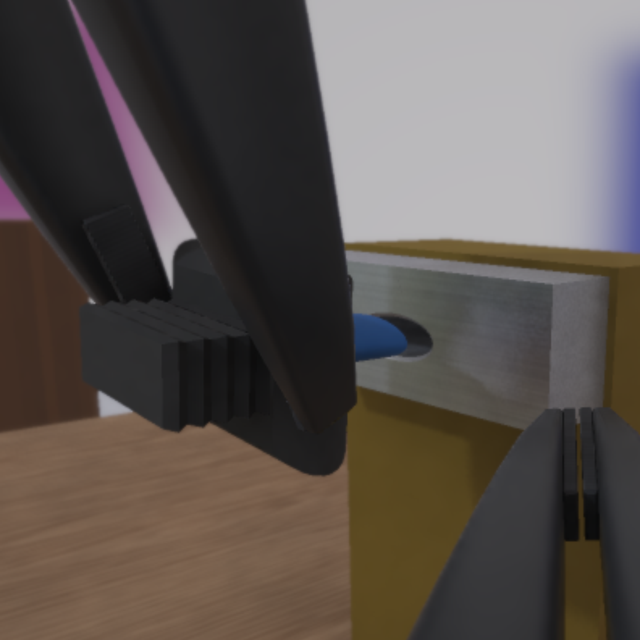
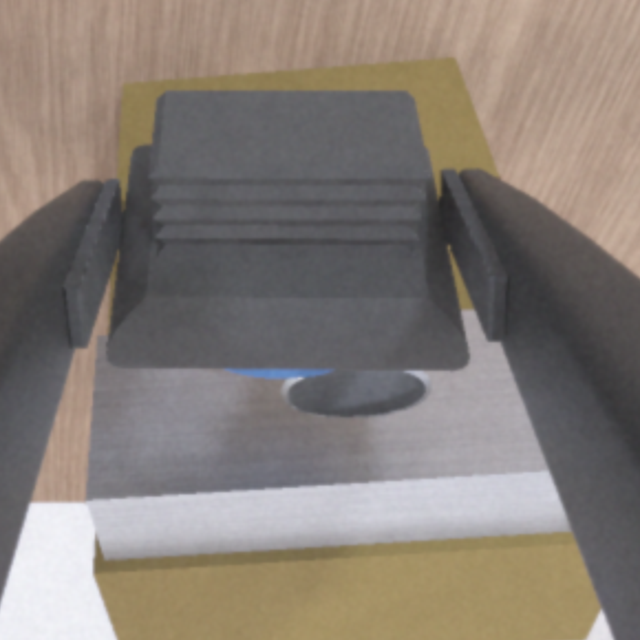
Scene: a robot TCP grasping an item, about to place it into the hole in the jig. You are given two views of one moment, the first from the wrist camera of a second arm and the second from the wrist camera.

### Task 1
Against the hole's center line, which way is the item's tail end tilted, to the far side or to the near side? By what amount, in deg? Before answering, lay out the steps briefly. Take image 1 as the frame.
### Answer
If it were straight, the item would be seen about 50° from end-on
It's seen about 52° from end-on
Its tail end leans 52 - 50 = 2° to the far side, so its tip points to the near side
Answer: far side, 2°
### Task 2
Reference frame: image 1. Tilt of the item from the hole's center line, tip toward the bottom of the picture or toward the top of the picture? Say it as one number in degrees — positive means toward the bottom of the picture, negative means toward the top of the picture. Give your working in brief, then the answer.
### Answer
Tip at (373, 334)
50 mm back along its center line: (139, 361)
If it were straight, that would be at (145, 372)
The difference has a component of 11.6 px toward the top of the picture
At about 5.92 px/mm, that's 11.6 / 5.92 = 2.0 mm
Its tail end leans asin(2.0 / 50) = 2° that way, so its tip points toward the bottom of the picture
Answer: 2
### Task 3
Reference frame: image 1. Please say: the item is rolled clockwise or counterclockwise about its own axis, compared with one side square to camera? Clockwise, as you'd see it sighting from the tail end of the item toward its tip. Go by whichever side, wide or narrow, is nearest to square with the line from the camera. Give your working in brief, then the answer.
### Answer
Across its tip, its midline runs from (372, 352) to (374, 316)
Square to the camera, that would run from (375, 352) to (371, 316)
So it's rolled about 16° clockwise
Answer: clockwise
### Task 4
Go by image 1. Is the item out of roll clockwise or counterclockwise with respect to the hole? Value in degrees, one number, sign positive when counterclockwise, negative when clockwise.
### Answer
-3
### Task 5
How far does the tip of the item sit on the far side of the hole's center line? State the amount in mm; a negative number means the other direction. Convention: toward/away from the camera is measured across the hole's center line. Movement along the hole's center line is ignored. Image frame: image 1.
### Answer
-15.0
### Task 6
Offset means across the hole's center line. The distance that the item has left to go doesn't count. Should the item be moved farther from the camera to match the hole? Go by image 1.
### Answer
Yes
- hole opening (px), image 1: (394, 336)
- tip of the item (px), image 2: (278, 356)
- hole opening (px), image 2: (356, 388)
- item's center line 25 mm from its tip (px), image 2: (281, 263)
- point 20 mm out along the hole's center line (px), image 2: (359, 322)
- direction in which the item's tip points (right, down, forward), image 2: [0.03, 0.74, 0.67]
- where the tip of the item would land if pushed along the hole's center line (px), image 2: (281, 418)
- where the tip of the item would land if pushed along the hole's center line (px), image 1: (434, 324)
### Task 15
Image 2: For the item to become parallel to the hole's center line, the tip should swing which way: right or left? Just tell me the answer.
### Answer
right
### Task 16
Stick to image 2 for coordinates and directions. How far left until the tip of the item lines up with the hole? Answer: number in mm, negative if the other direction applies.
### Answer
-13.4
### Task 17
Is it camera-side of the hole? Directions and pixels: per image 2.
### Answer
Yes.
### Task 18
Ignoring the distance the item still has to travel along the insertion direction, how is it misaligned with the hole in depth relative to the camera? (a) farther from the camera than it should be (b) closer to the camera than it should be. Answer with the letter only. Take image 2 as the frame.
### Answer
b
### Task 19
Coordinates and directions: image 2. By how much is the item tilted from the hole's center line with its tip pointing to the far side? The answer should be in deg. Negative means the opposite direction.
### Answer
1
